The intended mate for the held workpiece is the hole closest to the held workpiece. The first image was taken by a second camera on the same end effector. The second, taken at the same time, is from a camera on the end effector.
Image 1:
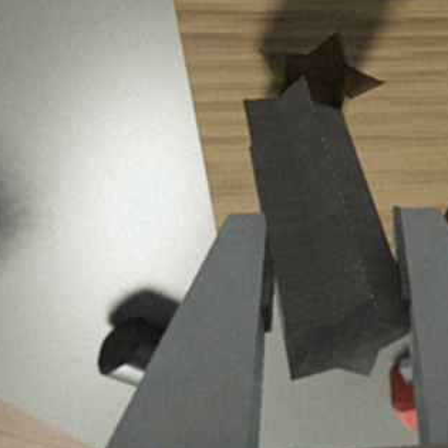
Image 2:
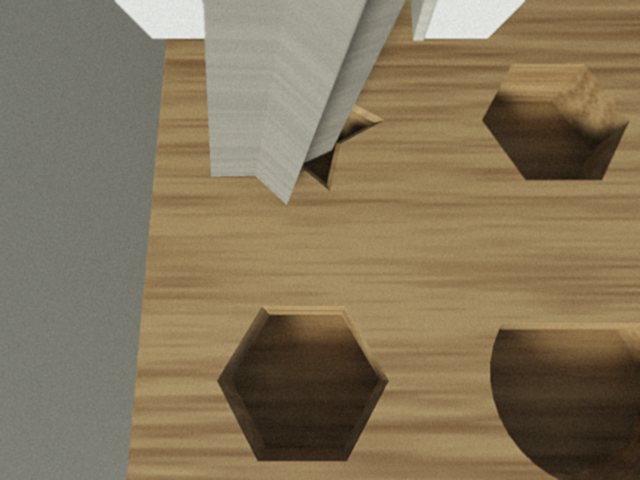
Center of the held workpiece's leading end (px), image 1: (289, 118)
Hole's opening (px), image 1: (318, 83)
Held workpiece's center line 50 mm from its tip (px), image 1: (338, 304)
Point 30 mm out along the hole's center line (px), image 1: (318, 181)
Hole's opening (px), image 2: (305, 120)
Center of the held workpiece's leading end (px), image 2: (267, 144)
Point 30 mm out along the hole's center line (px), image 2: (298, 6)
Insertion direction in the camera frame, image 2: [0.00, 0.25, 0.97]
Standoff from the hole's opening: 4 mm
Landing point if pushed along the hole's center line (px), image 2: (269, 153)
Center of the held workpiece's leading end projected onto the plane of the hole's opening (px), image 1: (290, 107)
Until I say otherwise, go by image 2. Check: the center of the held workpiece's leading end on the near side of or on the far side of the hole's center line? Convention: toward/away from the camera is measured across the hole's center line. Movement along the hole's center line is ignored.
Near side
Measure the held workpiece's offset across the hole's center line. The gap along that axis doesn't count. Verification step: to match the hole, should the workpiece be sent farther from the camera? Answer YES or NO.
YES
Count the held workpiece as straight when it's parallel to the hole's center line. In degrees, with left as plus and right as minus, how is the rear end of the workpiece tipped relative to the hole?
-11°
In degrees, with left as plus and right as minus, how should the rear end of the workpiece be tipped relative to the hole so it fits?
+11°
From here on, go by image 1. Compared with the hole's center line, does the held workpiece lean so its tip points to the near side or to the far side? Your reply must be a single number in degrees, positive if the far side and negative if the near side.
1
